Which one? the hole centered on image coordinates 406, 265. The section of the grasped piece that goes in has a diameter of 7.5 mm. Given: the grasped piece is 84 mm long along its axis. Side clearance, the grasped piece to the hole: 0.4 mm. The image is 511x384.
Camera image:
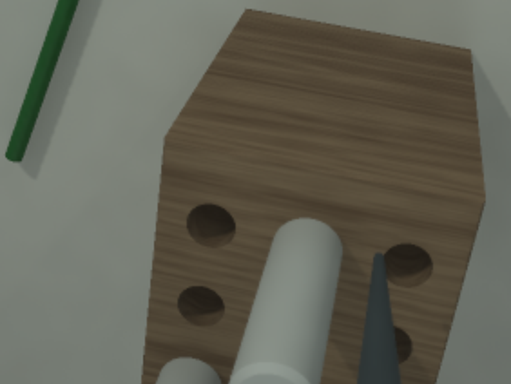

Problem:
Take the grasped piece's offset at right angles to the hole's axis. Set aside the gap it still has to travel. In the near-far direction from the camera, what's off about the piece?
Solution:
It's too near the camera.
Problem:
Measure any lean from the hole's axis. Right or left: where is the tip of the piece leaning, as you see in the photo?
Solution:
left
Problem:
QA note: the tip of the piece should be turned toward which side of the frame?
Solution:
Right
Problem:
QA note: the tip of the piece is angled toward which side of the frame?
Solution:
Left
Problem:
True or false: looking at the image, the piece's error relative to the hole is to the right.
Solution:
False
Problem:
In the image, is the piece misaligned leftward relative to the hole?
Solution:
Yes
